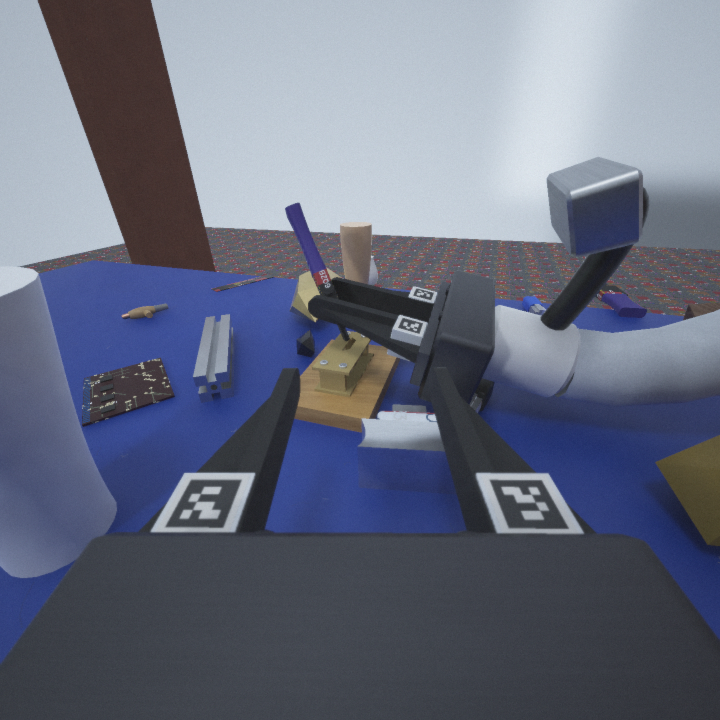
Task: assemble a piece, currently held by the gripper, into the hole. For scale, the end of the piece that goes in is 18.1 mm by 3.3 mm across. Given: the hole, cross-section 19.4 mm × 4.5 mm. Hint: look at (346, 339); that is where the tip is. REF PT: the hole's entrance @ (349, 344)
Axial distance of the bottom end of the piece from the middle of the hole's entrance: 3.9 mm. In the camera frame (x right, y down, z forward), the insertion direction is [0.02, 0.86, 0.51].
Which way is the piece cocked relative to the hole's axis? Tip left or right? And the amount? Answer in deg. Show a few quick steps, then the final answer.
Tip at (346, 339)
50 mm back along its center line: (316, 267)
If it were straight, that would be at (343, 263)
The difference has a component of 28.2 px left
At about 1.64 px/mm, that's 28.2 / 1.64 = 17.2 mm
Its rear end leans asin(17.2 / 50) = 20° that way, so its tip points right
Answer: Right, 20 deg
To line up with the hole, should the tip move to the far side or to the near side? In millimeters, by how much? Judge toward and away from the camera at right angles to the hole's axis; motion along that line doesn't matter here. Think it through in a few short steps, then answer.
Tip at (346, 339), hole at (349, 344)
Gap along the axis ≈ 3.9 mm
Pushed straight in, it lands at (347, 345)
Its miss has a component of 0.8 px to the near side
Scale that way ≈ 0.7 px/mm
Offset = 0.8 / 0.7 = 1.1 mm
Answer: Far side, 1.1 mm
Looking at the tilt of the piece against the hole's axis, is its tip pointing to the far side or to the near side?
Near side
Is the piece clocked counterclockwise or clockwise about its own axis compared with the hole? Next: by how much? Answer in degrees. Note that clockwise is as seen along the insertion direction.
Counterclockwise, 31 deg
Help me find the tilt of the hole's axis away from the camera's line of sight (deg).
62 deg
